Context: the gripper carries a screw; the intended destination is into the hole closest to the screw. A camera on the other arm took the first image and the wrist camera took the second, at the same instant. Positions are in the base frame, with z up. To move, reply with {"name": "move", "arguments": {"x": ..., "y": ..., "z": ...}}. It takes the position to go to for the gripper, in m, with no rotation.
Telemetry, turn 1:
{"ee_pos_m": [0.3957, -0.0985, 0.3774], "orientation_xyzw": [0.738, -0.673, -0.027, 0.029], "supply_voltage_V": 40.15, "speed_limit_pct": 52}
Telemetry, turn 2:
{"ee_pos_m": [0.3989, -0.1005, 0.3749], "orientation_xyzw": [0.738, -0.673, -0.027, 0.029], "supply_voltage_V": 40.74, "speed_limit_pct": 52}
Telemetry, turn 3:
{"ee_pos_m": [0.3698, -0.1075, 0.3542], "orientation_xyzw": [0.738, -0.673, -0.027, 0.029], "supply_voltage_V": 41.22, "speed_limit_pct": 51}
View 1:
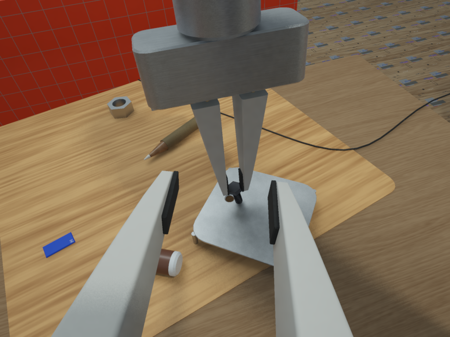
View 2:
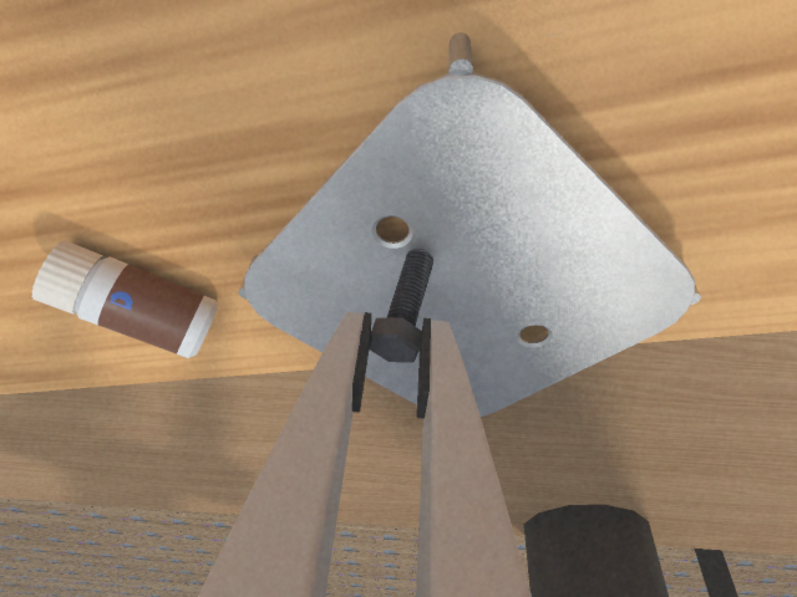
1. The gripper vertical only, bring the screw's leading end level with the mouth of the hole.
{"name": "move", "arguments": {"x": 0.3698, "y": -0.1075, "z": 0.3532}}
